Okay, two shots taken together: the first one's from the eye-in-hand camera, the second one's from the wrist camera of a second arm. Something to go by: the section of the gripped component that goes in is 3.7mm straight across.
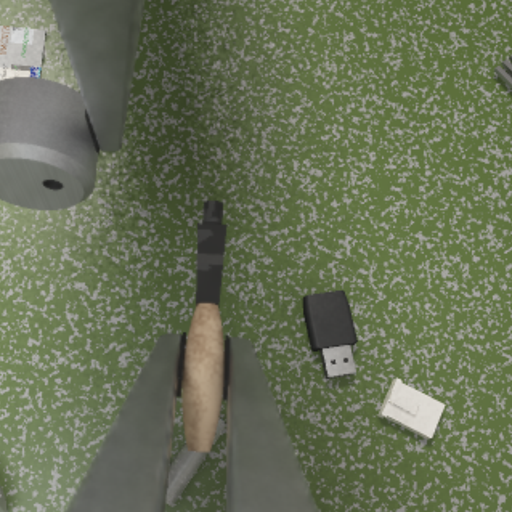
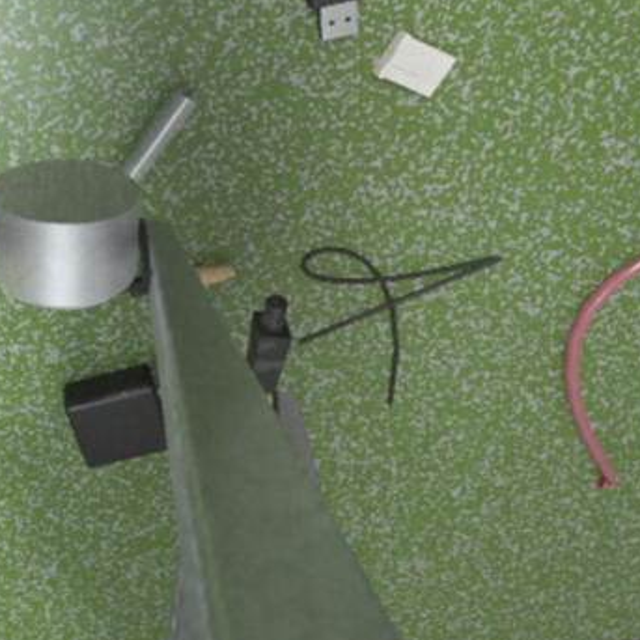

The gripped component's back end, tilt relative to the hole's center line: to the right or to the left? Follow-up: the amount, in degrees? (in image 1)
Right, 1°
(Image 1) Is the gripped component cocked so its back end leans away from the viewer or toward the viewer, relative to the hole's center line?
Away
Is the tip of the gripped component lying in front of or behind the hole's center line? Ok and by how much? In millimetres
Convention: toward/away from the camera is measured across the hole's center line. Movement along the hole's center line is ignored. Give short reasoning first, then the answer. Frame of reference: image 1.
Image 1: tip at x=213, y=203, hole at x=52, y=184
Image 2: tip at x=277, y=301, hole at x=89, y=278
Let g be the gap along the axis, d the offset away from image 1's camera, and s the offset to the right in image 1
s ≈ 30.6 mm
In image 1 it looks -1.9 mm out along the axis: 0.88 g + 0.46 d - 0.06 s = -1.9
In image 2 it looks 2.4 mm out along the axis: 0.85 g - 0.52 d - 0.09 s = 2.4
Solving: g = 2.8 mm, d = -5.4 mm
Answer: In front, 5.4 mm
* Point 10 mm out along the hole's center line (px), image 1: x=46, y=232
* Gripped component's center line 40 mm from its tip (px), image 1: x=200, y=418
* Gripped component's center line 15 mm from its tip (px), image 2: x=263, y=365
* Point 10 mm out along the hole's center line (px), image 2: x=87, y=328
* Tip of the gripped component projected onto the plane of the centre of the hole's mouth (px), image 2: x=279, y=287
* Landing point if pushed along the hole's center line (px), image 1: x=214, y=190
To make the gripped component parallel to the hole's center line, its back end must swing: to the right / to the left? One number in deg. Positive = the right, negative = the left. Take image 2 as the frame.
1
